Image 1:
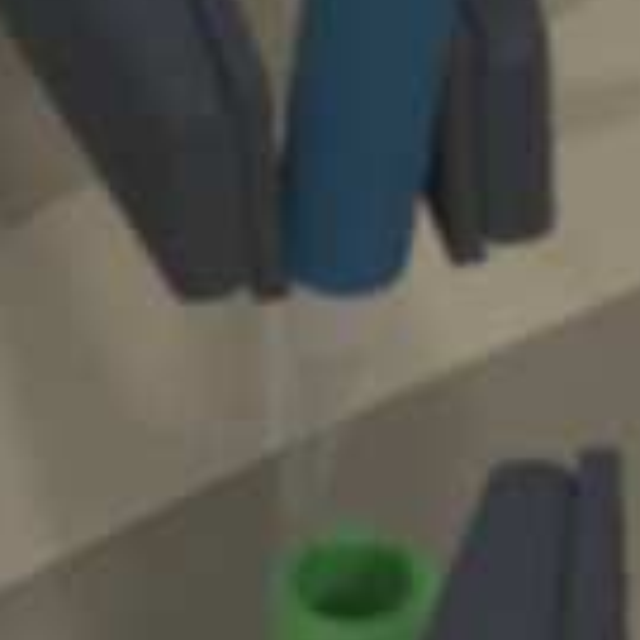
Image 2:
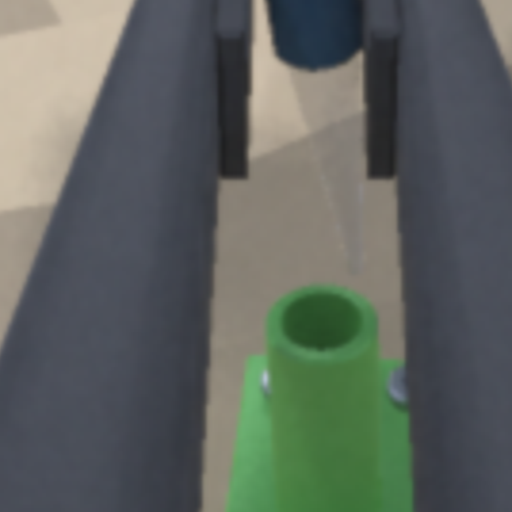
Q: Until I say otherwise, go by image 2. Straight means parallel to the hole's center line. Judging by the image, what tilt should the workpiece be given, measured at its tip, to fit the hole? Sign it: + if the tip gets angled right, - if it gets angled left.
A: -7°

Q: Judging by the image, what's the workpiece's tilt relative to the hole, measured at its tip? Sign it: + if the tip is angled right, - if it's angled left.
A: 7°

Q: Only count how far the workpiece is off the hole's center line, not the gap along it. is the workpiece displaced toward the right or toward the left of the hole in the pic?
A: toward the right

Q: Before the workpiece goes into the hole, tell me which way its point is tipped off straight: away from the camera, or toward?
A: Toward
